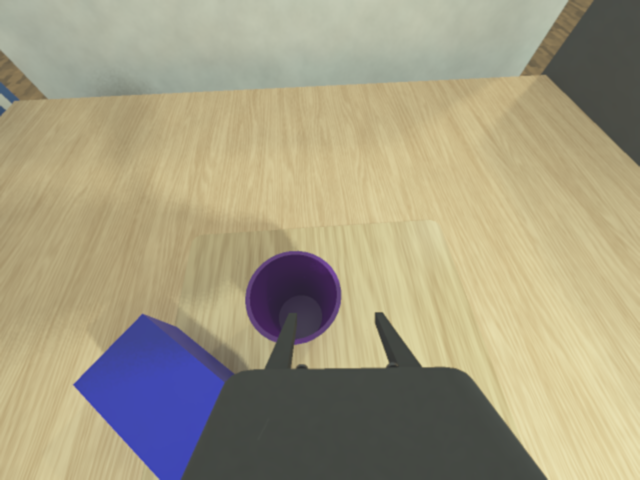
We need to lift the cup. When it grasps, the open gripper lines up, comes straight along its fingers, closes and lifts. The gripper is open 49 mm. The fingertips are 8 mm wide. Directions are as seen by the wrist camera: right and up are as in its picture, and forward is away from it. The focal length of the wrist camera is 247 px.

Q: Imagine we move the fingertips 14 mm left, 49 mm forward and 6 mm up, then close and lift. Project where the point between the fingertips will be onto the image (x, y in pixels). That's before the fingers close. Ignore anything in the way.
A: [315, 291]

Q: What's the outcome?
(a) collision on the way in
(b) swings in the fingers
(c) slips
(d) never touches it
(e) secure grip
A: e

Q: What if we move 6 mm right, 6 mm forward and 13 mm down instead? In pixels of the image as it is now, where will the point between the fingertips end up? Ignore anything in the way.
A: [345, 333]

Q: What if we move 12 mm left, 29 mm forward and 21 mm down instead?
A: [317, 333]

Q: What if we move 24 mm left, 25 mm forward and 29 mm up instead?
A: [300, 266]

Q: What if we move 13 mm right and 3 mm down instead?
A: [355, 322]
